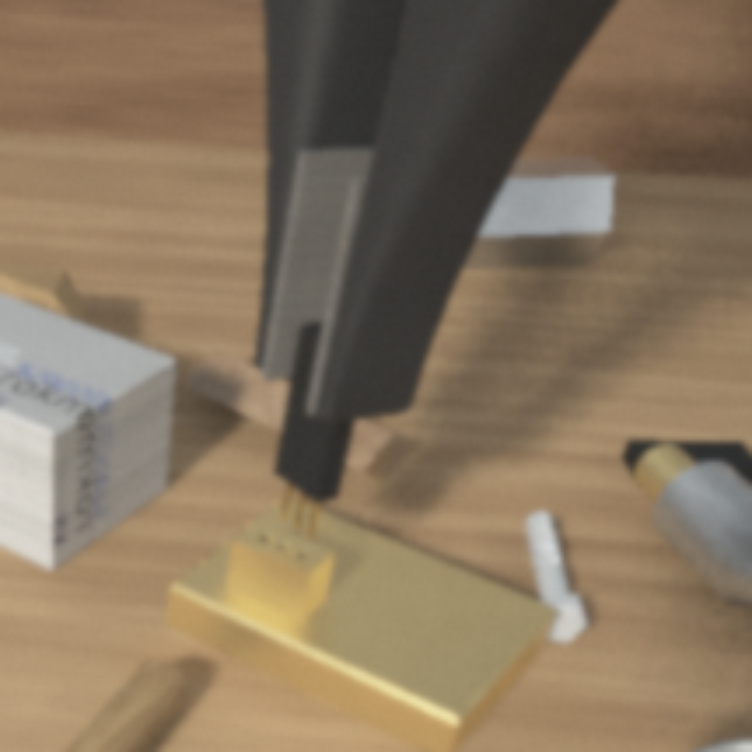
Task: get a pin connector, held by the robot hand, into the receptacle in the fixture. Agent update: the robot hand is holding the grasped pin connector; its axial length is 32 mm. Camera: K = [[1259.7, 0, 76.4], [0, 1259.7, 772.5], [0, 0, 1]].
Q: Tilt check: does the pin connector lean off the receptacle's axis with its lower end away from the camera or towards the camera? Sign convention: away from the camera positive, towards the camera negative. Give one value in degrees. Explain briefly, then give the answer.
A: If it were straight, the pin connector would be seen about 57° from end-on
It's seen about 63° from end-on
Its rear end leans 63 - 57 = 6° away from the camera, so its lower end points towards the camera
=> -6
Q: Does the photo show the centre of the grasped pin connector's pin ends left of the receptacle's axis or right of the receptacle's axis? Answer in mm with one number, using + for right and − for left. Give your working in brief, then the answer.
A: Lower end at x=296, y=527, receptacle at x=283, y=545
Gap along the axis ≈ 3.0 mm
Pushed straight in, it lands at x=294, y=542
Its miss has a component of 10.2 px right
Scale that way ≈ 6.05 px/mm
Offset = 10.2 / 6.05 = 1.7 mm
=> 1.7
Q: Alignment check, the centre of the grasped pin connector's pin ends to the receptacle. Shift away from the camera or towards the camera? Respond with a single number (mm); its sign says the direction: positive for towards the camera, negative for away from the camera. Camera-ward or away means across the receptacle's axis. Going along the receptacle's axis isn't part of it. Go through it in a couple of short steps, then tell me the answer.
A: Lower end at x=296, y=527, receptacle at x=283, y=545
Gap along the axis ≈ 3.0 mm
Pushed straight in, it lands at x=294, y=542
Its miss has a component of 5.1 px away from the camera
Scale that way ≈ 3.4 px/mm
Offset = 5.1 / 3.4 = 1.5 mm
=> 1.5
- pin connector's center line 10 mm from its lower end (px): x=308, y=471
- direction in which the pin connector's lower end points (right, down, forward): [-0.07, 0.77, 0.63]
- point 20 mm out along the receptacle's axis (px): x=300, y=438
